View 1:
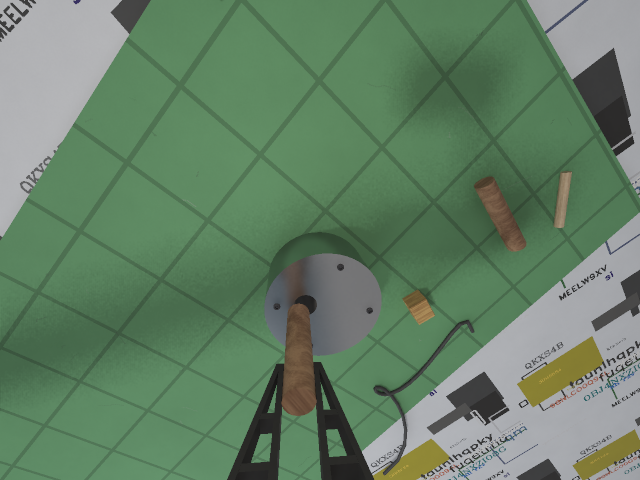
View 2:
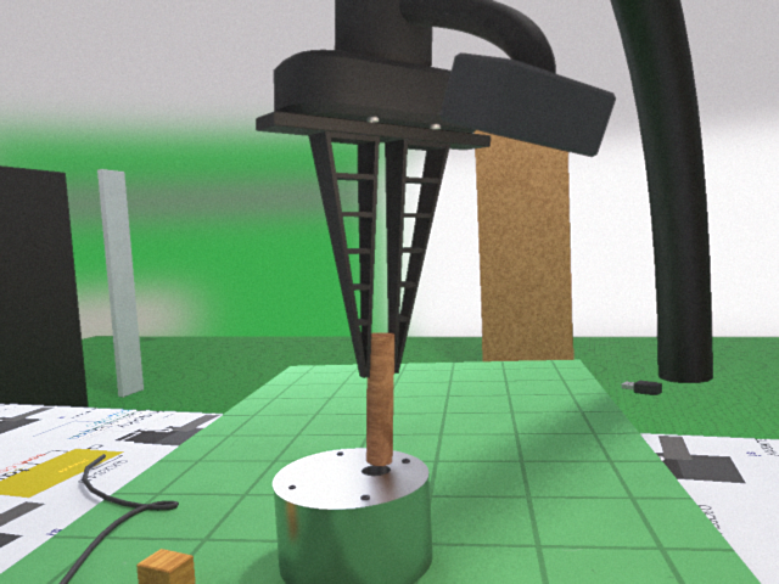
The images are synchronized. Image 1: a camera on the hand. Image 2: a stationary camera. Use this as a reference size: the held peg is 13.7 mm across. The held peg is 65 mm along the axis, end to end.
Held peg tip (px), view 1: x=298, y=313
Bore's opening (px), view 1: x=305, y=305
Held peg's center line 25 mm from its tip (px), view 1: x=298, y=338
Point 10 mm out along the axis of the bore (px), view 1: x=306, y=314
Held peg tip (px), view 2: x=379, y=460
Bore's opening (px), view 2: x=375, y=470
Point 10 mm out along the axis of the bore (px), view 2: x=374, y=450
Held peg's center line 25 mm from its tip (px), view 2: x=379, y=413
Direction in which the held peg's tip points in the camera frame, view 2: [-0.01, 0.99, 0.12]
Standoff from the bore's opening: 3 mm
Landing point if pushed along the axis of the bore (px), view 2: x=379, y=466
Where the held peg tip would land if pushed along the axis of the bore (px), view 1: x=298, y=310
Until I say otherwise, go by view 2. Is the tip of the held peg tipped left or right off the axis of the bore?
Left
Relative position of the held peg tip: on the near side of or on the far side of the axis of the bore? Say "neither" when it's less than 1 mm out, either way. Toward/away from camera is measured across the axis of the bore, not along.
Far side
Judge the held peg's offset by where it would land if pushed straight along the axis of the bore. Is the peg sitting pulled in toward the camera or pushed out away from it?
Pushed out away from the camera, 5 mm.
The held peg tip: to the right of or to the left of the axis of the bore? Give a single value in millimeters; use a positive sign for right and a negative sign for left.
2
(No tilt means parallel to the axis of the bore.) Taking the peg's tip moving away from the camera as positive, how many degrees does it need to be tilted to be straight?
-2°
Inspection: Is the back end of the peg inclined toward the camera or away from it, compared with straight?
The back end is inclined 2° toward the camera.
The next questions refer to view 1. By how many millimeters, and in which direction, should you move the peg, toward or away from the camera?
3 mm toward the camera
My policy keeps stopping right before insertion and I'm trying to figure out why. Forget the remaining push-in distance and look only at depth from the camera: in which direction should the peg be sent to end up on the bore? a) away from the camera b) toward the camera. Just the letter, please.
b
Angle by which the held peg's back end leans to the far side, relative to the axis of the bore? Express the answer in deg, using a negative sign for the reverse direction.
-3
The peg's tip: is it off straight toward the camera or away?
Away, by 3°.
